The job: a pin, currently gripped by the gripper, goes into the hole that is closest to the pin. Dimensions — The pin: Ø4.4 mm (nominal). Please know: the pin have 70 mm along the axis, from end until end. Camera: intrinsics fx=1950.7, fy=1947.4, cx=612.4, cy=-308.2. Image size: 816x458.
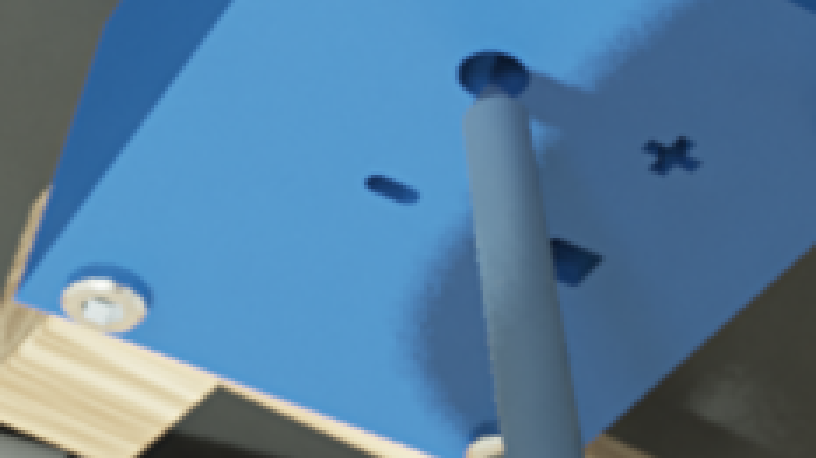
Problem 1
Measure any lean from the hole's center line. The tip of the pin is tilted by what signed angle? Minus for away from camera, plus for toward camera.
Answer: -3°
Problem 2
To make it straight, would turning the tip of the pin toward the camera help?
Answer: Yes
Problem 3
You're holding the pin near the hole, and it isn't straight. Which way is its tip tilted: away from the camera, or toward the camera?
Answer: away
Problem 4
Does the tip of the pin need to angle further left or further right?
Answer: Further right
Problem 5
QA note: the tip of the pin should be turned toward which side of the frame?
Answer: Right
